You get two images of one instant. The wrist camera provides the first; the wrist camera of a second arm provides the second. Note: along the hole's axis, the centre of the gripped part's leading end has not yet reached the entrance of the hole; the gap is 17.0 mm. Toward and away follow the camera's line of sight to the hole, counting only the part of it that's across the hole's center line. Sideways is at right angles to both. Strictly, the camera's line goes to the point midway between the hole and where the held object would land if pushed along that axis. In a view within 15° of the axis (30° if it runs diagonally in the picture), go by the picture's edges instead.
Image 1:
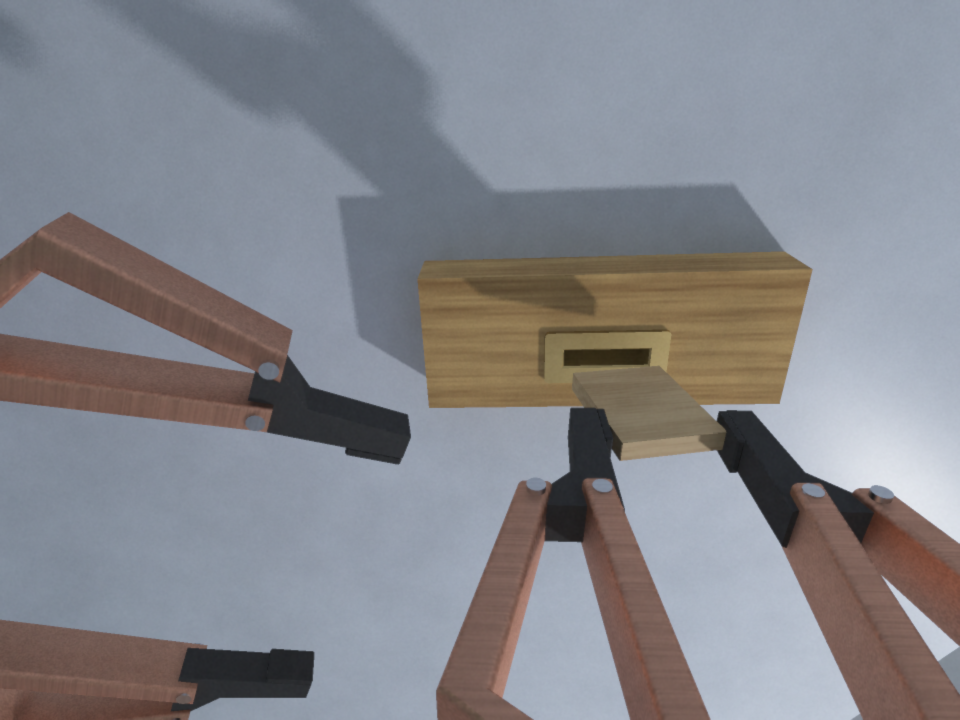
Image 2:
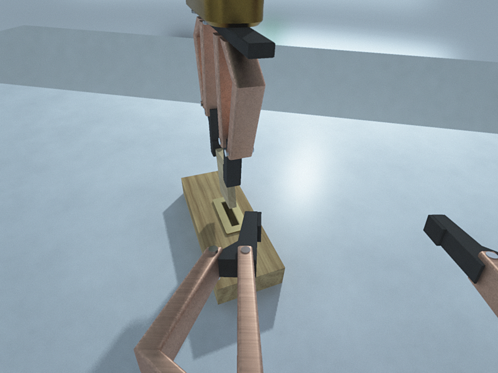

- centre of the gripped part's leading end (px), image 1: (615, 377)
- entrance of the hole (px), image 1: (606, 358)
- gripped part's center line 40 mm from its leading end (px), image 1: (671, 443)
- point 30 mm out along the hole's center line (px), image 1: (622, 400)
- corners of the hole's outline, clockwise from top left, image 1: (564, 350), (650, 349), (648, 365), (563, 366)
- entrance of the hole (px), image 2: (230, 212)
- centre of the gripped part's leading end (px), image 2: (228, 199)
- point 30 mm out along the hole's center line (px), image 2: (229, 187)
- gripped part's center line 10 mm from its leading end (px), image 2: (227, 189)
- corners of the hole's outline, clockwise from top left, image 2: (221, 202), (228, 201), (239, 224), (232, 225)
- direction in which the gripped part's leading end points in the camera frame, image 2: [0.05, 0.87, 0.48]
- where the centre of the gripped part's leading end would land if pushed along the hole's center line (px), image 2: (228, 213)
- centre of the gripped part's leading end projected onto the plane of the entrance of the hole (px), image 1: (607, 354)

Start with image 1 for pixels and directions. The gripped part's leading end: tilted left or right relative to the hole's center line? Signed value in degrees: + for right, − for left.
-11

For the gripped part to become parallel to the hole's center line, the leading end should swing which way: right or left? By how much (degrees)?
right, 11°

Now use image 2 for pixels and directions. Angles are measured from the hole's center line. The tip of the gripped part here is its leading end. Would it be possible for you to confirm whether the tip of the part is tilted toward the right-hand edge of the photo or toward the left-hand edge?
It is tilted toward the right-hand edge.
